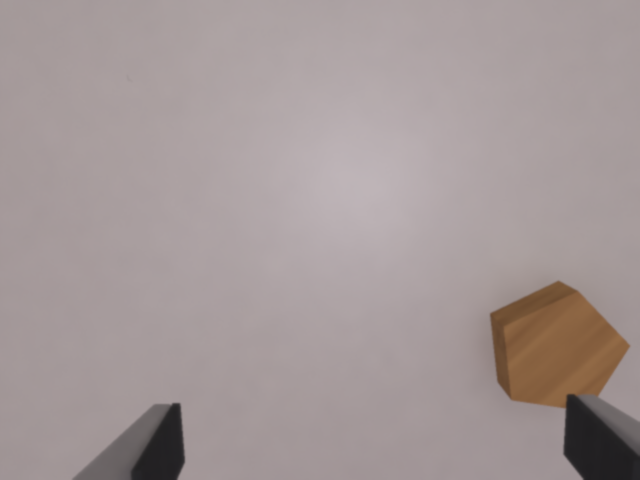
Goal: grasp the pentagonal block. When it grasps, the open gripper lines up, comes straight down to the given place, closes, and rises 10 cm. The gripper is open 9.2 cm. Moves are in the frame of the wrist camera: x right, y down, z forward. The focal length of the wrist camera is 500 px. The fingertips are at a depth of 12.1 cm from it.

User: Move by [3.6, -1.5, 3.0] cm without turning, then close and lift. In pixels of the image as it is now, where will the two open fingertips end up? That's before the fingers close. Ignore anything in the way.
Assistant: [327, 345] and [633, 338]

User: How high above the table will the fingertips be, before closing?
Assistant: 0.6 cm

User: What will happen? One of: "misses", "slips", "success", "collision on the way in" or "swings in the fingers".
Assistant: success
